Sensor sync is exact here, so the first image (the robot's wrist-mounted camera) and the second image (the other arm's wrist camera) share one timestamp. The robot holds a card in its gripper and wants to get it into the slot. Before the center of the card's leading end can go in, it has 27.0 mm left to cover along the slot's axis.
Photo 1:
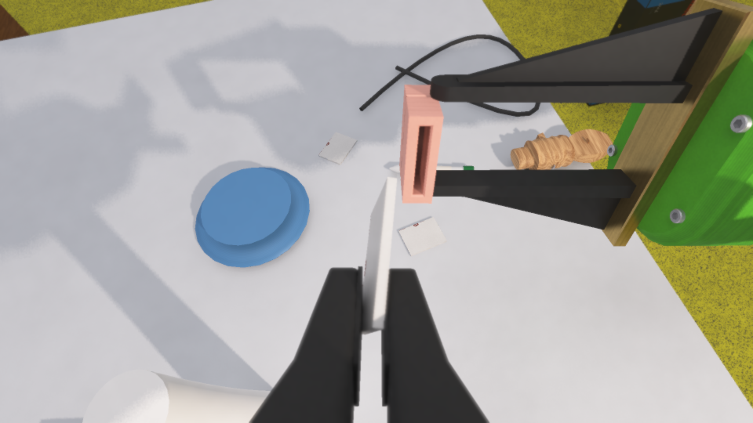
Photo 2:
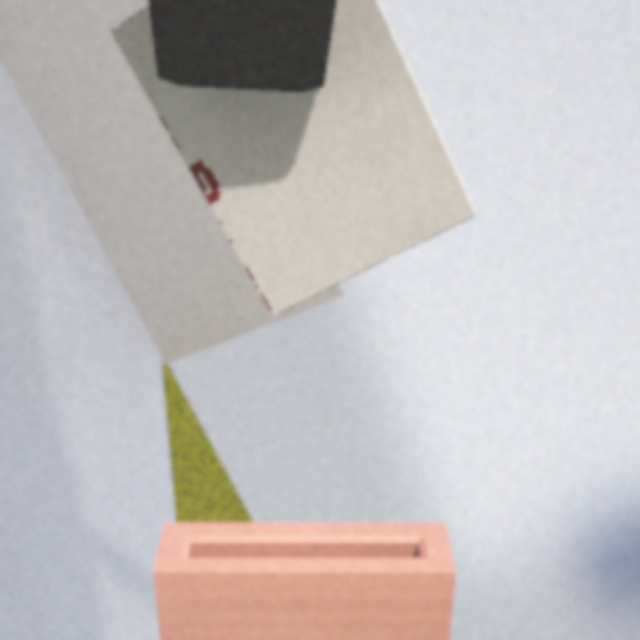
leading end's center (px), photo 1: (382, 197)
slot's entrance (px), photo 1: (421, 163)
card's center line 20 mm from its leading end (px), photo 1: (374, 277)
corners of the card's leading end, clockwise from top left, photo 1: (387, 176), (397, 177), (378, 214), (371, 213)
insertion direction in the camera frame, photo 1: [0.00, -0.64, 0.77]
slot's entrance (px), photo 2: (304, 546)
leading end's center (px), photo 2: (371, 265)
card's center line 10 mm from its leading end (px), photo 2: (326, 178)
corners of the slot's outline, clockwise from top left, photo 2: (190, 537), (418, 537), (421, 554), (187, 554)
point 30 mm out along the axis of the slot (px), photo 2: (304, 277)
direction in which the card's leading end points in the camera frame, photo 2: [0.48, 0.78, 0.40]
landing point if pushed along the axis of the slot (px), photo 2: (363, 488)
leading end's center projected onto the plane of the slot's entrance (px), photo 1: (381, 143)
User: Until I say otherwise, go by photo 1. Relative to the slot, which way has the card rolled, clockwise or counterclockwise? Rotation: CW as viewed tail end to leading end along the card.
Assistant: clockwise
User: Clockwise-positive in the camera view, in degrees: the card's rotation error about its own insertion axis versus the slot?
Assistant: 10.1°
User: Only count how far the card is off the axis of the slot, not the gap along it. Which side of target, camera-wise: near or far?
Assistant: Near.
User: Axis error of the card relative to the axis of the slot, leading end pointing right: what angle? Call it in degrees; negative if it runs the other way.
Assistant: +9.0
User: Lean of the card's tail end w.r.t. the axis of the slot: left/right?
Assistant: left
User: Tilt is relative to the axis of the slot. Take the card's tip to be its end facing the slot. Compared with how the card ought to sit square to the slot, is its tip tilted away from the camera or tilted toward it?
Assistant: Toward it
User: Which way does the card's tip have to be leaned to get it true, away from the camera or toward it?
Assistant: Away
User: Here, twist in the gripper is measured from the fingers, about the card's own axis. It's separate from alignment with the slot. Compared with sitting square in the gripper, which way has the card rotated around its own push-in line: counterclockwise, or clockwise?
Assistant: It has rotated clockwise, by 8.8 degrees.
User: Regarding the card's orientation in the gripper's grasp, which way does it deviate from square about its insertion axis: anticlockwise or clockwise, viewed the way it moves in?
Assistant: Clockwise
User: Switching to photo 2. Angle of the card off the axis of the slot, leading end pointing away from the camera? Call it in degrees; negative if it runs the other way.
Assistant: -4.8
